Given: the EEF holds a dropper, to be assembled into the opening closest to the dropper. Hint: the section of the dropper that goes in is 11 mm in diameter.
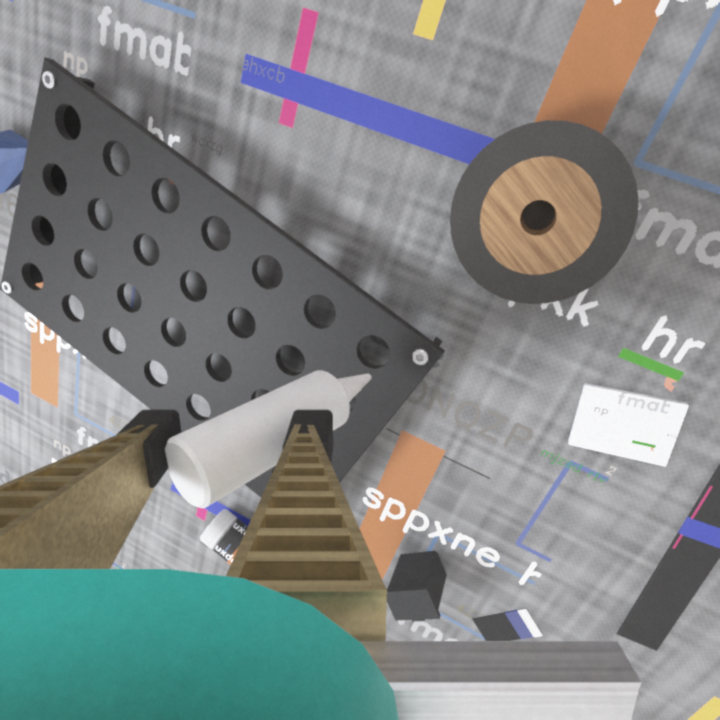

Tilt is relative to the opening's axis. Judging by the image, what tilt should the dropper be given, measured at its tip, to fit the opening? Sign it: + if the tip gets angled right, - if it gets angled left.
-21°

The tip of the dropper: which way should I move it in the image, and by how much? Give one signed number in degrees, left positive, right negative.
21°

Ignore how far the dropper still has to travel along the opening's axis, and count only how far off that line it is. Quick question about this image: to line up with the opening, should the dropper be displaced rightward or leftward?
It should be displaced leftward.

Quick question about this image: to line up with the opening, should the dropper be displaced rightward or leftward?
It should be displaced leftward.

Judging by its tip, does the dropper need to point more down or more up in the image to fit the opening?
down

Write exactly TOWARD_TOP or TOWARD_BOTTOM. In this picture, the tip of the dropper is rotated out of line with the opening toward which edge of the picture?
TOWARD_TOP

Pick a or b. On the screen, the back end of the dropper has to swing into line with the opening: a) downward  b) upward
b

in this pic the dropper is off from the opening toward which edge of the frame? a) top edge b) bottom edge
b

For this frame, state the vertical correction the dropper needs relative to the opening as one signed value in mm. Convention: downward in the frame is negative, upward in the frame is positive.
+4.8 mm

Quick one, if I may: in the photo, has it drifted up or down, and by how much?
Down, 4.8 mm
